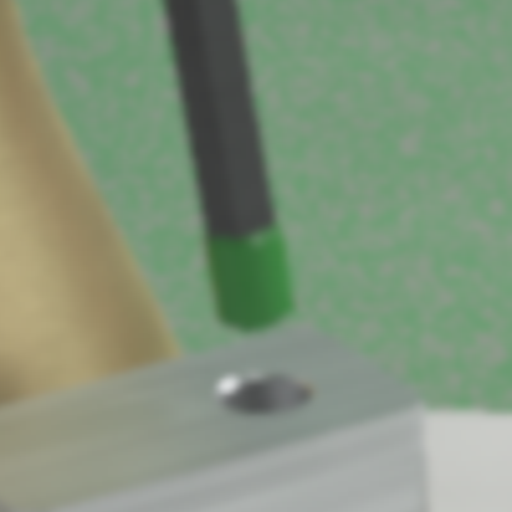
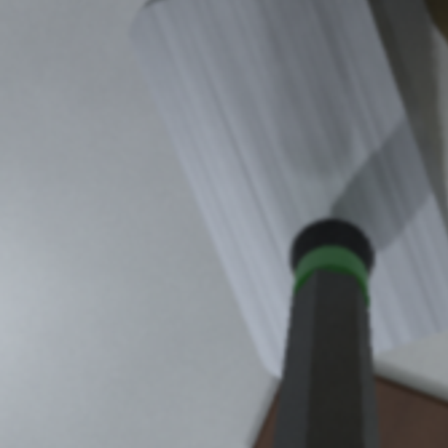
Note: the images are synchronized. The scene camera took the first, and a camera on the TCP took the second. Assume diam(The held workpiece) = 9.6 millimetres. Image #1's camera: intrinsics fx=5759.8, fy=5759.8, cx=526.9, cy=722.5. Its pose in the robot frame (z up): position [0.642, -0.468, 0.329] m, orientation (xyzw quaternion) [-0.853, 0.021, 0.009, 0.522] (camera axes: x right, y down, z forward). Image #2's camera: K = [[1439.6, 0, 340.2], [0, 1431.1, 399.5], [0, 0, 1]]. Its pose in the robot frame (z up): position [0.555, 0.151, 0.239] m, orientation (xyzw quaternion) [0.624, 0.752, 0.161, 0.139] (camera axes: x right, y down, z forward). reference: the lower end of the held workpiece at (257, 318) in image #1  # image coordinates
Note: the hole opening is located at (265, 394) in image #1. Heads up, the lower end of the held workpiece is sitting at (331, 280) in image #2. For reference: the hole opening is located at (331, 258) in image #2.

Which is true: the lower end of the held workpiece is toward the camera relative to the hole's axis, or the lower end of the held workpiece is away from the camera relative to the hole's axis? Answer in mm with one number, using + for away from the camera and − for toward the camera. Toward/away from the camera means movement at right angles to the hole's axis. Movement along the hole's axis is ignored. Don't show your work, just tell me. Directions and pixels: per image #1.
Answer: 0.0
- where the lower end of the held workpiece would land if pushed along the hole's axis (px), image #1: (262, 394)
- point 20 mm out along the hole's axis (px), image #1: (255, 237)
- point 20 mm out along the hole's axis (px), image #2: (329, 311)
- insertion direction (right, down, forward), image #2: [0.01, -0.42, 0.91]
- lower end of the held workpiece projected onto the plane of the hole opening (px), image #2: (332, 256)
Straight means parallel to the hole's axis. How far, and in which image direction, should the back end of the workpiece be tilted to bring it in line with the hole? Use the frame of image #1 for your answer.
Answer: 6° to the right
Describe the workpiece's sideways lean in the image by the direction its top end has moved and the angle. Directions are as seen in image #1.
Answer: Left, 6°
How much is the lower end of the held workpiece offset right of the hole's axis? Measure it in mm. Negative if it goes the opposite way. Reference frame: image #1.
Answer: -0.3
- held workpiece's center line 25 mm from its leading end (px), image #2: (329, 333)
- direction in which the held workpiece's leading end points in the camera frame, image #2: [0.00, -0.32, 0.95]
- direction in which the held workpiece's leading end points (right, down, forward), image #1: [0.14, 0.88, 0.46]
